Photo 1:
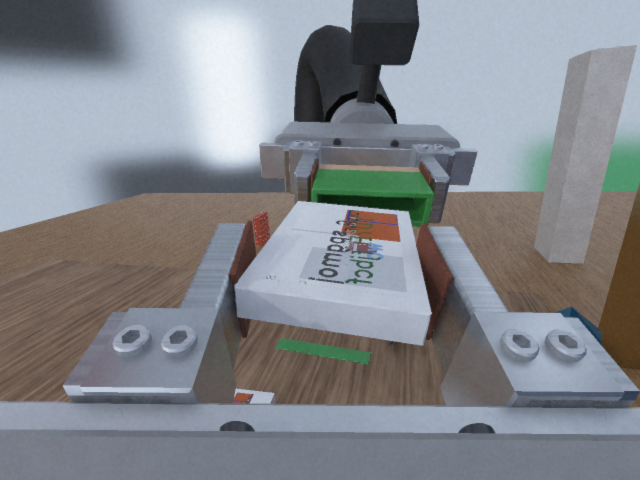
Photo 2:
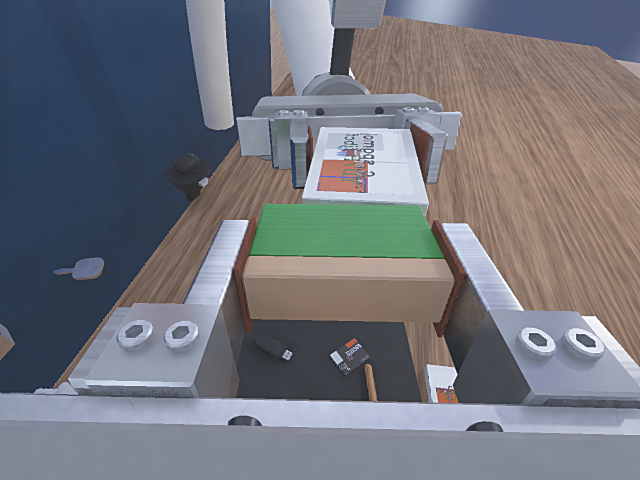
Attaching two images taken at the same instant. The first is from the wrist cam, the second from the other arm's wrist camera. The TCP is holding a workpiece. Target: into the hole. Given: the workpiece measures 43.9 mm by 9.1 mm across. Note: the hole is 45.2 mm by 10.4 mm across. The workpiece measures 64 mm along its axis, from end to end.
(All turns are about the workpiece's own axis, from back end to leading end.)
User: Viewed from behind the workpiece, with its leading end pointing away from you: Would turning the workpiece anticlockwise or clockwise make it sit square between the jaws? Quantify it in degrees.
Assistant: anticlockwise, 1°
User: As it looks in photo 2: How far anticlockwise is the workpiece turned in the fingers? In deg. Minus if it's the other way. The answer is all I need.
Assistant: 1
